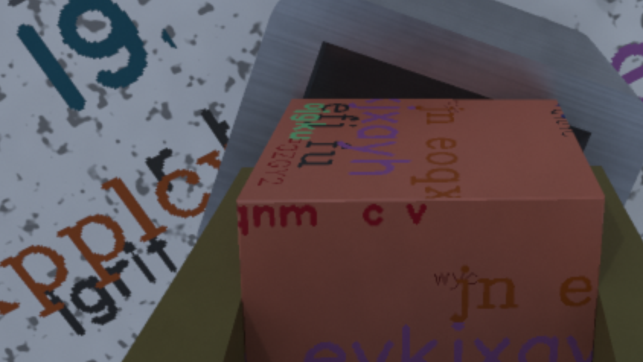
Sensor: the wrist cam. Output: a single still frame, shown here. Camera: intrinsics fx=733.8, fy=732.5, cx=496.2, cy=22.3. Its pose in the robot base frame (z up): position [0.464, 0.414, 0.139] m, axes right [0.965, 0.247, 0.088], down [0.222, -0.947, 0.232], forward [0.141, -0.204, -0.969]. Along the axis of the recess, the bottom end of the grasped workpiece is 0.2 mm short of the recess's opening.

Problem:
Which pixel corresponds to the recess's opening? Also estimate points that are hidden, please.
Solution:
(426, 178)
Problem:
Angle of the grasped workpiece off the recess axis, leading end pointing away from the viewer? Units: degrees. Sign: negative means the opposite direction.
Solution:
0
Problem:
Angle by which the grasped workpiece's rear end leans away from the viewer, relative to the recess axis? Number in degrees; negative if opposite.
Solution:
0
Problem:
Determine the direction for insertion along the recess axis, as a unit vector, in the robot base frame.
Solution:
[0.00, 0.00, -1.00]
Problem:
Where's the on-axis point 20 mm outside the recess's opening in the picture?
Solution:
(425, 244)
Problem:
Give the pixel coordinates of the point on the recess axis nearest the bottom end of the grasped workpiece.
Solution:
(426, 178)
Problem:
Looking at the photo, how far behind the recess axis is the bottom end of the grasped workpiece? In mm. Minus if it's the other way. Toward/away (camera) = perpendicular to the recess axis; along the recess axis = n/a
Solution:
+0.6
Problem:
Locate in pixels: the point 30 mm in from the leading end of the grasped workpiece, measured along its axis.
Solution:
(423, 294)
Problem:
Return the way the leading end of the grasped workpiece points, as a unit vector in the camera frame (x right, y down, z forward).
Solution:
[-0.09, -0.23, 0.97]
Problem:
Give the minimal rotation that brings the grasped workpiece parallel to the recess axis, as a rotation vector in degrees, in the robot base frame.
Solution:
[0, 0, 0]
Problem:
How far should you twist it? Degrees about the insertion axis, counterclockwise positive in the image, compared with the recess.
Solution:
-19
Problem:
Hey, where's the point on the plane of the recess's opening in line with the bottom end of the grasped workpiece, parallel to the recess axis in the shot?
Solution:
(425, 181)
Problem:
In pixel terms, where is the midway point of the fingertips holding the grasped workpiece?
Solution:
(425, 186)
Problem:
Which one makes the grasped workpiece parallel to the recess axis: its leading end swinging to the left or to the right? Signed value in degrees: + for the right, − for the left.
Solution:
0
